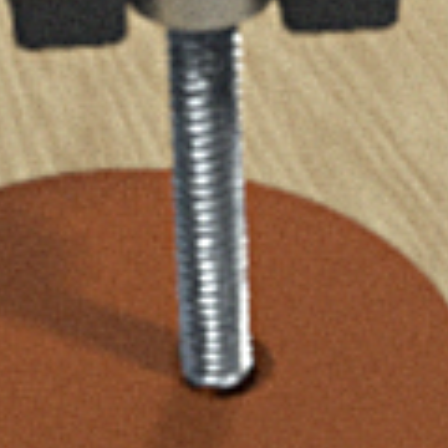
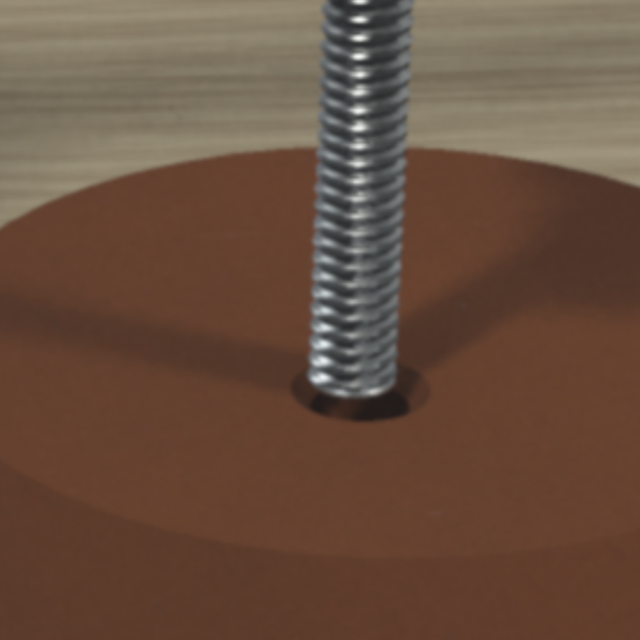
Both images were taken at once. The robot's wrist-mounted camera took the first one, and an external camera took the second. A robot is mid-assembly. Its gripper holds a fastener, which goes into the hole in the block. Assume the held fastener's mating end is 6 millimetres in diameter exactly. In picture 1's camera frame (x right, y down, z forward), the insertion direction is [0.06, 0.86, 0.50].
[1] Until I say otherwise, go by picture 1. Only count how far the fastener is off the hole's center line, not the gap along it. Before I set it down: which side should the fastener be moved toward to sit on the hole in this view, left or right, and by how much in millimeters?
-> Right, 0.6 millimeters

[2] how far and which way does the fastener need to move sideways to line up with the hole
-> 0.6 mm right

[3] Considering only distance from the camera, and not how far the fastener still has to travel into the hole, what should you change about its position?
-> Move it farther from the camera

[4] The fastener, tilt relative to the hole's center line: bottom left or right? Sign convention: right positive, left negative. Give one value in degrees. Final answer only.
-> 1

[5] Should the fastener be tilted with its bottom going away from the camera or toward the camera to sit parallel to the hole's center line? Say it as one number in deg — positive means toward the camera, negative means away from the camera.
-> -1
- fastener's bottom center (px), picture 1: (214, 366)
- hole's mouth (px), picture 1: (221, 363)
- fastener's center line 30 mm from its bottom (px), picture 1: (203, 73)
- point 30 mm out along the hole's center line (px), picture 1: (216, 73)
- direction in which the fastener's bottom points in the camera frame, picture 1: [0.07, 0.87, 0.49]
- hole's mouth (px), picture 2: (360, 389)
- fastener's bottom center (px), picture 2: (351, 381)
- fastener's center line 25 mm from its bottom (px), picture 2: (366, 31)
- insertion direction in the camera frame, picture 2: [0.01, 0.88, 0.48]
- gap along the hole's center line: 0.2 mm
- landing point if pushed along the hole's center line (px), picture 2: (351, 384)
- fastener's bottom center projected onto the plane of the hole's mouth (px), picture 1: (214, 368)

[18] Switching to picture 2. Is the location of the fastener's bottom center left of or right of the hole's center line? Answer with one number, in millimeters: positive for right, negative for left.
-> -0.6

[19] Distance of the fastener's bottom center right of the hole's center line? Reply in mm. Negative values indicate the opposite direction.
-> -0.6
